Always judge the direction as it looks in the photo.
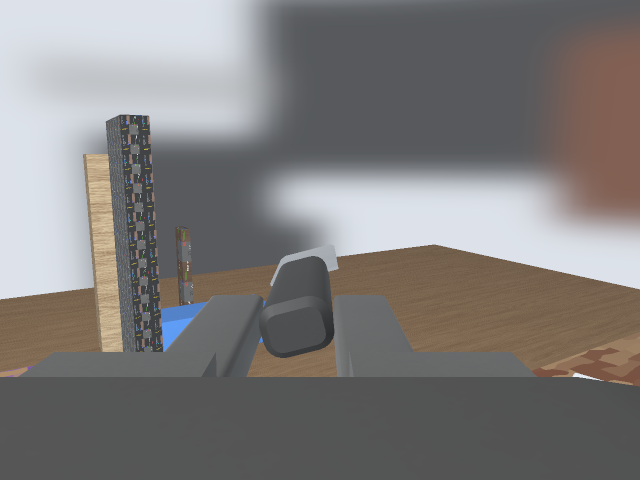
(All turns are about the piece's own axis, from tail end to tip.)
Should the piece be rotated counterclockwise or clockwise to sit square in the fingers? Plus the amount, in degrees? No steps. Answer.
15° clockwise
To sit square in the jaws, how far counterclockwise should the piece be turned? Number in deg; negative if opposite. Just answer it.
-15
